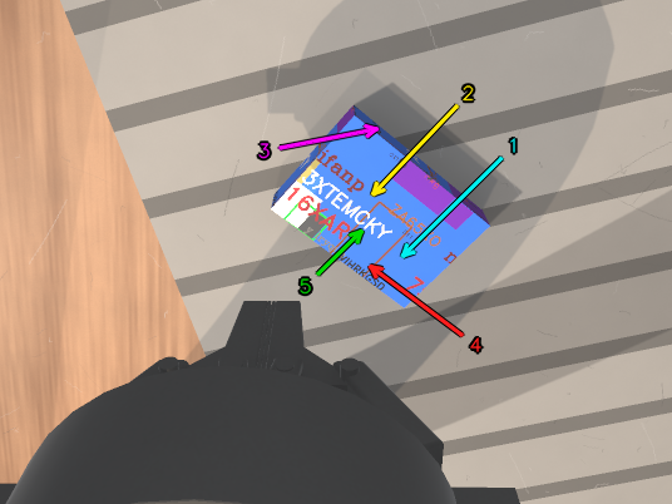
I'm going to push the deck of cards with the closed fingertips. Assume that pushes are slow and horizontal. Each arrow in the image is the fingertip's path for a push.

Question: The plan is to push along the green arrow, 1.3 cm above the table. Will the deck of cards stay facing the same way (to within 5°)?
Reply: Yes
